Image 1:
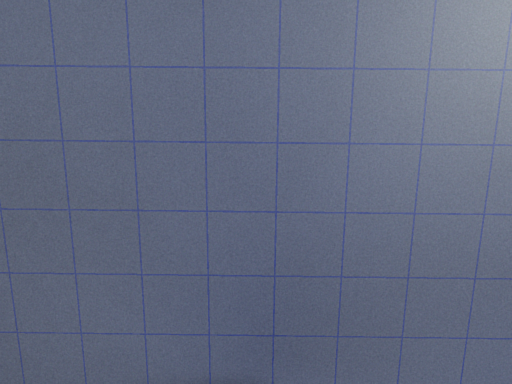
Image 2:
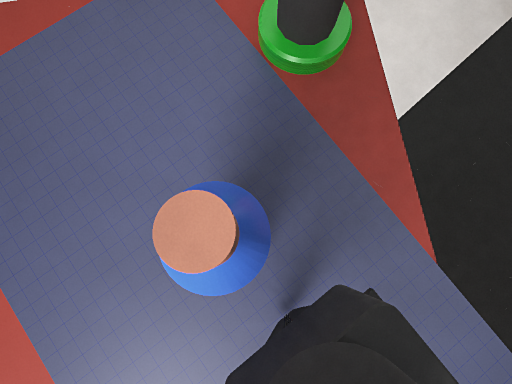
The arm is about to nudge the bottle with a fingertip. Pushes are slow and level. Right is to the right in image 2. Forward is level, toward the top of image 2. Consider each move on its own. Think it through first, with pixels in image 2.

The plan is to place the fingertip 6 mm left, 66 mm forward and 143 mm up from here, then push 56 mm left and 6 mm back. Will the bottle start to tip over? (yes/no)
Center of mass: [223, 239]
Path: [308, 221] to [164, 236]
The push is 151 mm up, and the edge of the base is 28 mm past the center of mass.
Tipping takes table friction over about 0.2, and most tables have more.
Answer: yes

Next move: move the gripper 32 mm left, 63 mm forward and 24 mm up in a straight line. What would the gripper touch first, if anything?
Path of the gripper's tip: [287, 317] to [248, 239]
Height above the table: 9 mm to 33 mm
After 34 mm, the body of the gripper hits the bottle at [246, 277].
Answer: The bottle

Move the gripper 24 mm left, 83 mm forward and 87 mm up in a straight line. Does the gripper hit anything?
Path of the gripper's tip: [287, 317] to [258, 200]
Height above the table: 9 mm to 96 mm
After 58 mm, a finger hits the bottle at [251, 280].
Answer: Yes

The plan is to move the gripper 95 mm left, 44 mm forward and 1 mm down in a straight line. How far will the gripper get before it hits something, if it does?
Path of the gripper's tip: [287, 317] to [174, 262]
Height above the table: 9 mm to 7 mm
After 33 mm, the body of the gripper hits the bottle at [250, 278].
Answer: About 33 mm
